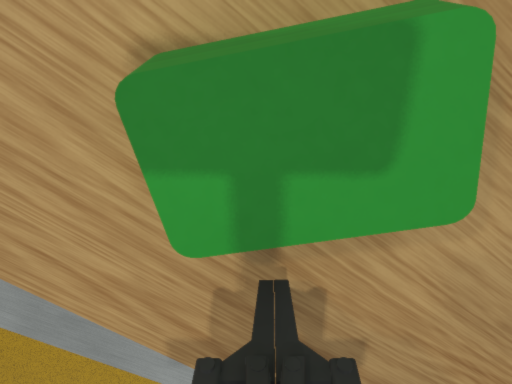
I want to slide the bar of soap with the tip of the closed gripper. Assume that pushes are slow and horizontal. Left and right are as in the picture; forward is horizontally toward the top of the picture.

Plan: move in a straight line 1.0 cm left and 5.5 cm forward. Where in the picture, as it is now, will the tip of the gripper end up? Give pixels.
[246, 175]

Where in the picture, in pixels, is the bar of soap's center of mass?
[302, 137]

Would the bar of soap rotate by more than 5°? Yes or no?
Yes

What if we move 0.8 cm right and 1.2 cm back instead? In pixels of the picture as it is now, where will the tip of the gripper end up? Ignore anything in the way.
[292, 319]

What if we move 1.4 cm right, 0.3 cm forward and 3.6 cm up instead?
[321, 380]
